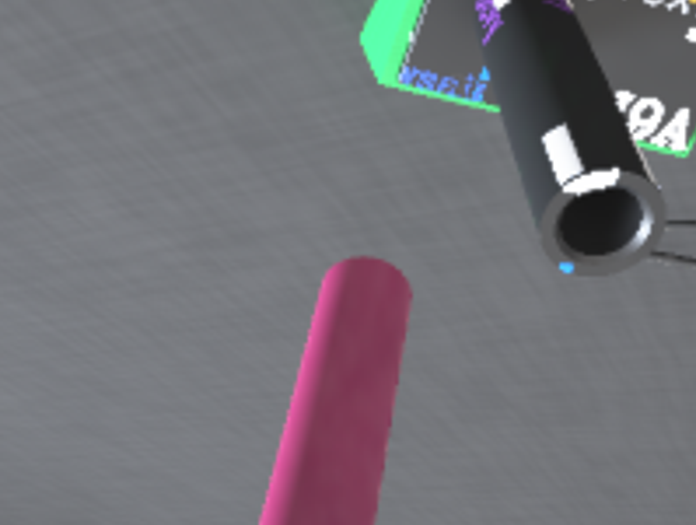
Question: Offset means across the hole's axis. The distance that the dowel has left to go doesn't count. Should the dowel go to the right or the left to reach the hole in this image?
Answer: The right

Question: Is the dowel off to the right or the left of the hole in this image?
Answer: The left

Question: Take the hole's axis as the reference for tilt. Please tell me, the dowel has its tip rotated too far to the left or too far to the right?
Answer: Too far to the right.

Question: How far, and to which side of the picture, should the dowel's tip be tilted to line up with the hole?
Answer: 11° to the left

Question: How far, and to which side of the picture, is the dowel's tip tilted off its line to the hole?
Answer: 11° to the right

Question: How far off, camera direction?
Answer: 16.5 mm too close to the camera.

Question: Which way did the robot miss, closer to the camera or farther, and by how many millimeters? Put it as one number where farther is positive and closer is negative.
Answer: -16.5 mm

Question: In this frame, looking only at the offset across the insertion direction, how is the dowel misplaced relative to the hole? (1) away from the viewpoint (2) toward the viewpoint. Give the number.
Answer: 2
